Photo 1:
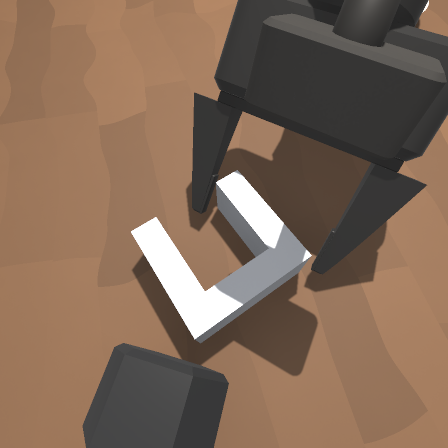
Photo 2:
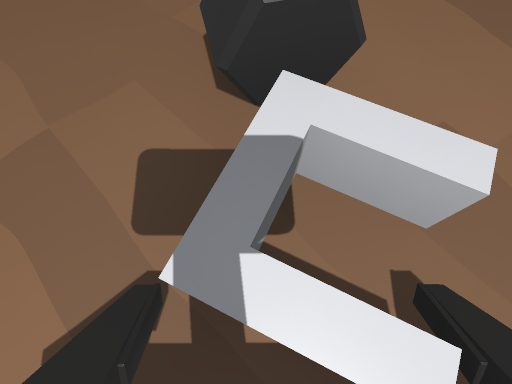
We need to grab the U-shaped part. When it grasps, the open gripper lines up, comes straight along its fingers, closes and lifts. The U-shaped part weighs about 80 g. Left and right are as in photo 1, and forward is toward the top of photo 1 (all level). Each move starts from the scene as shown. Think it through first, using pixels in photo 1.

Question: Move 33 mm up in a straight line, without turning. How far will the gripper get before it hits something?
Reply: Path of the gripper's tip: (254, 238) to (259, 214)
Height above the table: 12 mm to 45 mm
Nothing is in the way.
Answer: All the way

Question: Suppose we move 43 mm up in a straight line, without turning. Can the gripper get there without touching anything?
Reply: Path of the gripper's tip: (254, 238) to (261, 204)
Height above the table: 12 mm to 55 mm
Nothing is in the way.
Answer: Yes.

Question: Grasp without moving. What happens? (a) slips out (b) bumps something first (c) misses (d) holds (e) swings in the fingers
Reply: Open fingertips: (203, 213) and (311, 267)
Their height above the table: 12 mm
Way in: clear.
The fingers overlap it by 31 mm from their tips.
Width at the pads: 36 mm
Once gripped, the pads press on it head-on.
Weight: about 80 g
Center of mass: (225, 261)
The pads can hold that.
Answer: d

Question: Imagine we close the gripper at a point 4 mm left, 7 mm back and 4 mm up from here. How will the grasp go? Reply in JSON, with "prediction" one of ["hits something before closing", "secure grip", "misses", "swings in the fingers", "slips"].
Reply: Open fingertips: (196, 220) and (307, 277)
Their height above the table: 16 mm
Way in: clear.
The fingers overlap it by 25 mm from their tips.
Width at the pads: 65 mm
Once gripped, the pads press on it about 20° from head-on.
Weight: about 80 g
Center of mass: (225, 261)
The pads can hold that.
Answer: {"prediction": "secure grip"}
